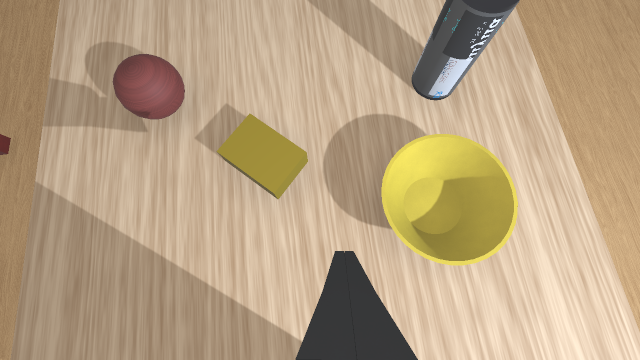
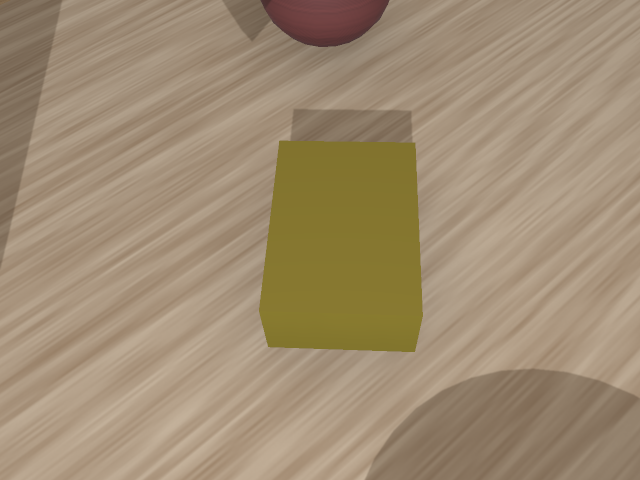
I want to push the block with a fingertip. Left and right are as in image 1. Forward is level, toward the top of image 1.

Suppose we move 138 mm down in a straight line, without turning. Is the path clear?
Yes
